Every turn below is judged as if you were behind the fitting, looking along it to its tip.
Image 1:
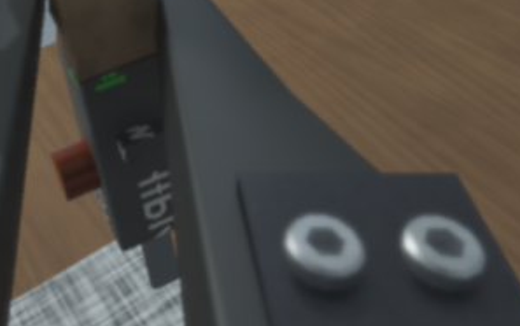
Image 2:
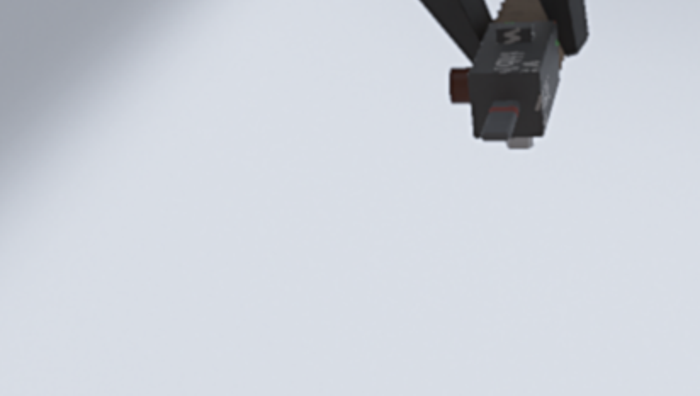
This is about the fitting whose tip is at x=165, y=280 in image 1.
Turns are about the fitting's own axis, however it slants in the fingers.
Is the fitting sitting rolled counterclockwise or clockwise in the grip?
Counterclockwise
